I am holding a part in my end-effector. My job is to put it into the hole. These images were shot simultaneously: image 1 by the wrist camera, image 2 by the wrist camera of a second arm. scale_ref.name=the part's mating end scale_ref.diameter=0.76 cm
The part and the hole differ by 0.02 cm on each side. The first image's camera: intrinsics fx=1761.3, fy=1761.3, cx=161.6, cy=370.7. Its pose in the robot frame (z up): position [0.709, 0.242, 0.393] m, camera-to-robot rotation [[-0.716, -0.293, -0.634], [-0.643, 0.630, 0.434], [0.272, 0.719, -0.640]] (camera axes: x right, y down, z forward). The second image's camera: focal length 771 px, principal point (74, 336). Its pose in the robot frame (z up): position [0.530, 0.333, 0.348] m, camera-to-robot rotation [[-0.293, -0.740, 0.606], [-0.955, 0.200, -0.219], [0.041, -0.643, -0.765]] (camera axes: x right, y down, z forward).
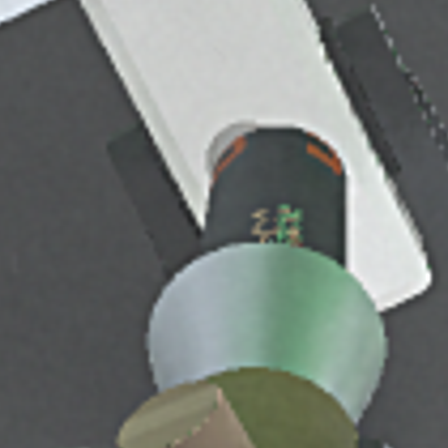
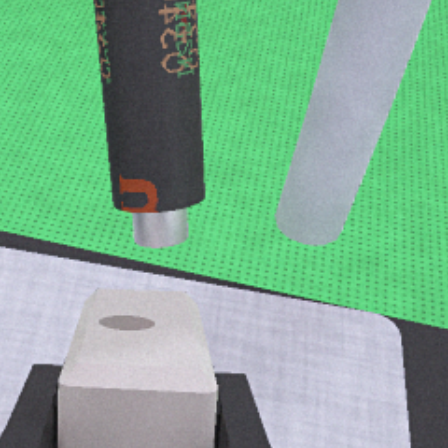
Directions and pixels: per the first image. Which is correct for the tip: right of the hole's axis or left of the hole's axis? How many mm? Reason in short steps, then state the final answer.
Tip at (281, 163), hole at (246, 160)
Gap along the axis ≈ 12.0 mm
Pushed straight in, it lands at (280, 134)
Its miss has a component of 34.2 px right
Scale that way ≈ 9.91 px/mm
Offset = 34.2 / 9.91 = 3.5 mm
Final answer: 3.5 mm right

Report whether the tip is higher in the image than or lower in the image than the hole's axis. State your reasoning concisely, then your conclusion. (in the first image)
Tip at (281, 163), hole at (246, 160)
Gap along the axis ≈ 12.0 mm
Pushed straight in, it lands at (280, 134)
Its miss has a component of 27.1 px up in the image
Scale that way ≈ 9.71 px/mm
Offset = 27.1 / 9.71 = 2.8 mm
Final answer: higher

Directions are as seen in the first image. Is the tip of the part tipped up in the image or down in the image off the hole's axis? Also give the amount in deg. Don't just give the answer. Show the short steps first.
Tip at (281, 163)
30 mm back along its center line: (268, 319)
If it were straight, that would be at (283, 255)
The difference has a component of 67.1 px down in the image
At about 12.04 px/mm, that's 67.1 / 12.04 = 5.6 mm
Its tail end leans asin(5.6 / 30) = 11° that way, so its tip points up in the image
Final answer: 11 deg up

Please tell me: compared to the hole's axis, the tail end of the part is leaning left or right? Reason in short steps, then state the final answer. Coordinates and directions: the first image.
Tip at (281, 163)
30 mm back along its center line: (268, 319)
If it were straight, that would be at (283, 255)
The difference has a component of 13.3 px left
At about 12.66 px/mm, that's 13.3 / 12.66 = 1.1 mm
Its tail end leans asin(1.1 / 30) = 2° that way, so its tip points right
Final answer: left
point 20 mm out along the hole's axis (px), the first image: (242, 213)
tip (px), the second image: (161, 239)
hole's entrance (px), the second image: (126, 322)
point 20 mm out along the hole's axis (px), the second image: (132, 181)
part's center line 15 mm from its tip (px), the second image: (153, 130)
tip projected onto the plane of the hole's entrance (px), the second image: (157, 322)
